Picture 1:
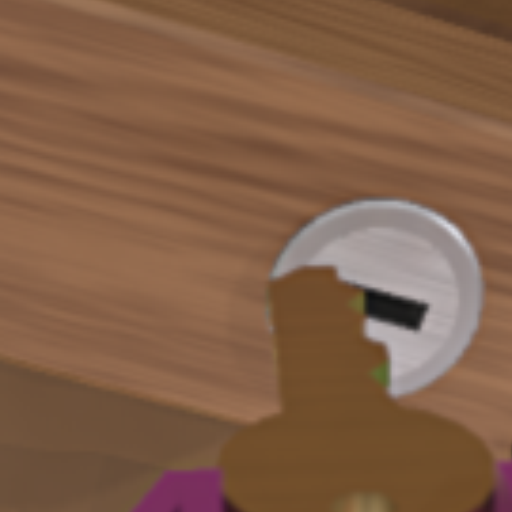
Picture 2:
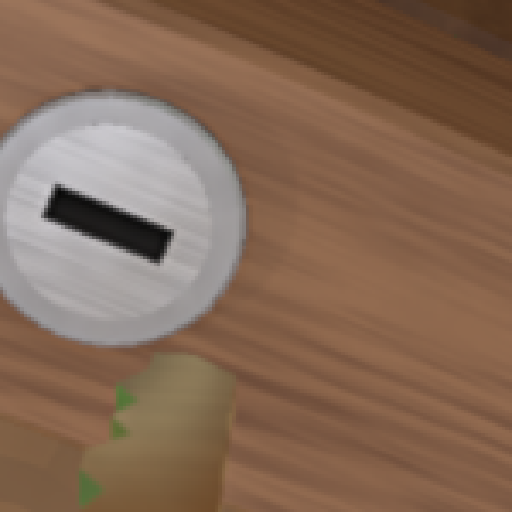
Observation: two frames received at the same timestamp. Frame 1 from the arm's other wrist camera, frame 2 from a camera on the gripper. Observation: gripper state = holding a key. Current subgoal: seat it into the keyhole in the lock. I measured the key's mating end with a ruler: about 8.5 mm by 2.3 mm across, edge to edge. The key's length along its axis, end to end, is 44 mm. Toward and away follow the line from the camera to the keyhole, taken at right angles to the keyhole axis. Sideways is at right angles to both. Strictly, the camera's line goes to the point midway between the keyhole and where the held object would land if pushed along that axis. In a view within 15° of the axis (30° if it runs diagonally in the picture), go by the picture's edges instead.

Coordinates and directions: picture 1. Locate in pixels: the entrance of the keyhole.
[376, 304]

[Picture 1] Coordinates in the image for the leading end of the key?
[318, 278]

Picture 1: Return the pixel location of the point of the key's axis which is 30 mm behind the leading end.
[350, 454]

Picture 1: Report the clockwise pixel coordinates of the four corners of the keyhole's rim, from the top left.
[333, 276], [430, 303], [418, 332], [322, 305]

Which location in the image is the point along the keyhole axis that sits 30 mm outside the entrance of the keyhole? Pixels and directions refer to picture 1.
[430, 469]

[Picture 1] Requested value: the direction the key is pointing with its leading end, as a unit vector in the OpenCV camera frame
[-0.02, -0.35, 0.94]

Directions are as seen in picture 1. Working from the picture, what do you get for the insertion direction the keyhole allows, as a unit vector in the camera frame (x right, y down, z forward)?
[-0.05, -0.34, 0.94]

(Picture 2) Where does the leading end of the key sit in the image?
[173, 369]

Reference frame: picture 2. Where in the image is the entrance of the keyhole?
[107, 224]

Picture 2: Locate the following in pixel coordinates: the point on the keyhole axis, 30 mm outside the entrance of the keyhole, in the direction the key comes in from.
[24, 400]

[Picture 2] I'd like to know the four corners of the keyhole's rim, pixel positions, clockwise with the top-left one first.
[55, 182], [175, 230], [160, 265], [40, 217]

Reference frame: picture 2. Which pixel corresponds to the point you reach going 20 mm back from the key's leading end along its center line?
[144, 508]

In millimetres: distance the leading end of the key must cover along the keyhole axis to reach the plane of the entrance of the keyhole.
9.2 mm

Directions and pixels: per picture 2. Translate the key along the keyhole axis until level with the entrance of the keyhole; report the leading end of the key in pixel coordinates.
[188, 318]

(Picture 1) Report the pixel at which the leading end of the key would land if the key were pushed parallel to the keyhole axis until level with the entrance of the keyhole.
[307, 236]

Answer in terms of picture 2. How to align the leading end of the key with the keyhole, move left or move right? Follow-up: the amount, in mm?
left, 7.7 mm

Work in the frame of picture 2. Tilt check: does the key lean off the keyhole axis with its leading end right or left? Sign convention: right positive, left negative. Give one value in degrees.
-2

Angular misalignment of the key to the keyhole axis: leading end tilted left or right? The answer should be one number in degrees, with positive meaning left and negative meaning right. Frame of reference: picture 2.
+2

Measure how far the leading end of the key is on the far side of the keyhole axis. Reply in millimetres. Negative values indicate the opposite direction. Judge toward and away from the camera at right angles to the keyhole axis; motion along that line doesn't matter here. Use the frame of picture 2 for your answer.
+4.6

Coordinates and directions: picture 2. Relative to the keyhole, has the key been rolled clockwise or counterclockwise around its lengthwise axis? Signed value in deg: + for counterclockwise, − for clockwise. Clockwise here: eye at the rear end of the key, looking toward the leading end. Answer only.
+19

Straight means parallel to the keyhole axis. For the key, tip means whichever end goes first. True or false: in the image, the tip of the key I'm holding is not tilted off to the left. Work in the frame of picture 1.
True

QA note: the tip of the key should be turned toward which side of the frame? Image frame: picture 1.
Left
